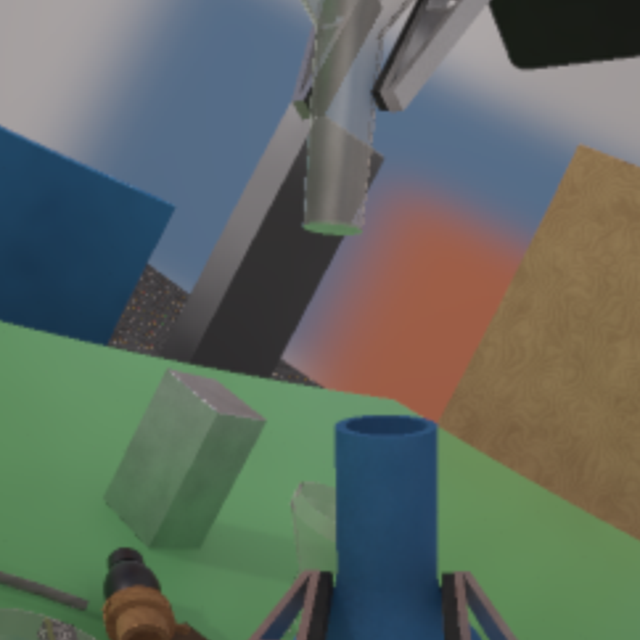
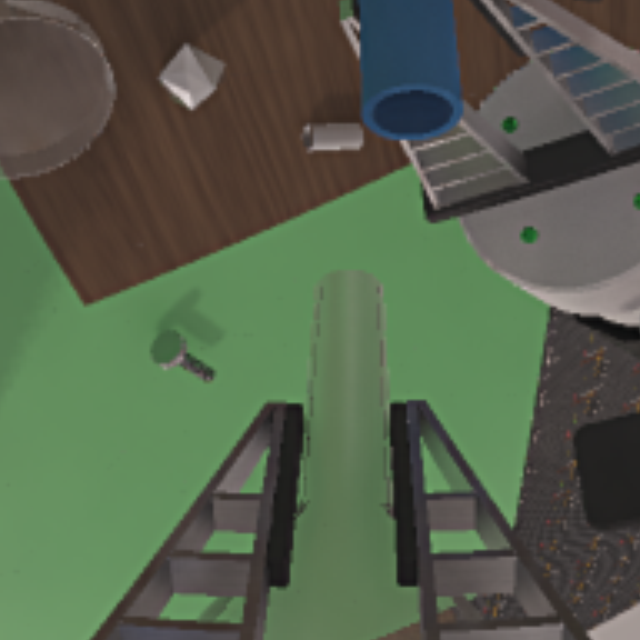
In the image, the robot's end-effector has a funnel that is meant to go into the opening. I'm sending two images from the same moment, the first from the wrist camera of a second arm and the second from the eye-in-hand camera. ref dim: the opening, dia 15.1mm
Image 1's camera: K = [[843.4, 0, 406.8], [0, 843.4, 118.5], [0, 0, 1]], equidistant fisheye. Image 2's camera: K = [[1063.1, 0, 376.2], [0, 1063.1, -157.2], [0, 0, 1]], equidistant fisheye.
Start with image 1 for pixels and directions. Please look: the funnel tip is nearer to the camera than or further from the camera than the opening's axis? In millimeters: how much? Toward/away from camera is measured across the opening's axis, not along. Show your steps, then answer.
Image 1: tip at (332, 229), opening at (386, 425)
Image 2: tip at (349, 288), opening at (412, 113)
Let g be the gap along the axis, d the offset away from image 1's camera, and s the offset to the right in image 1
s ≈ -9.9 mm
In image 1 it looks 36.7 mm out along the axis: 0.97 g + 0.23 d + 0.01 s = 36.7
In image 2 it looks 28.9 mm out along the axis: 0.83 g - 0.49 d - 0.26 s = 28.9
Solving: g = 36.2 mm, d = 7.5 mm
Answer: 7.5 mm further
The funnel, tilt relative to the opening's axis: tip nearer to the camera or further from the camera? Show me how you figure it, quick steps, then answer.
If it were straight, the funnel would be seen about 90° from end-on
It's seen about 100° from end-on
Its rear end leans 100 - 90 = 10° further from the camera, so its tip points nearer to the camera
Answer: Nearer
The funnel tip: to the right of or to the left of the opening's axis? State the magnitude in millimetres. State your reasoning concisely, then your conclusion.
Tip at (332, 229), opening at (386, 425)
Gap along the axis ≈ 36.1 mm
Pushed straight in, it lands at (333, 416)
Its miss has a component of 53.1 px to the left
Scale that way ≈ 5.38 px/mm
Offset = 53.1 / 5.38 = 9.9 mm
Answer: 9.9 mm left
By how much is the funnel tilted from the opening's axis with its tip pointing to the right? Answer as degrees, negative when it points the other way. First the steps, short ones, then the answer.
Tip at (332, 229)
30 mm back along its center line: (345, 80)
If it were straight, that would be at (334, 73)
The difference has a component of 11.1 px to the right
At about 5.1 px/mm, that's 11.1 / 5.1 = 2.2 mm
Its rear end leans asin(2.2 / 30) = 4° that way, so its tip points to the left
Answer: -4
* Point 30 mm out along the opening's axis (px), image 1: (386, 263)
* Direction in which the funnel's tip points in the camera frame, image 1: [-0.06, 0.95, -0.31]
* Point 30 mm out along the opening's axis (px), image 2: (421, 257)
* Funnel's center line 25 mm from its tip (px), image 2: (346, 418)
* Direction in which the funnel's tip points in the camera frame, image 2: [0.00, -0.51, 0.86]
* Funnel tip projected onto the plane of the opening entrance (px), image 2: (346, 111)
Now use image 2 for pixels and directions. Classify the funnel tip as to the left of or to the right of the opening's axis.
Left
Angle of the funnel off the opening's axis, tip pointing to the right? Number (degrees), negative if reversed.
1
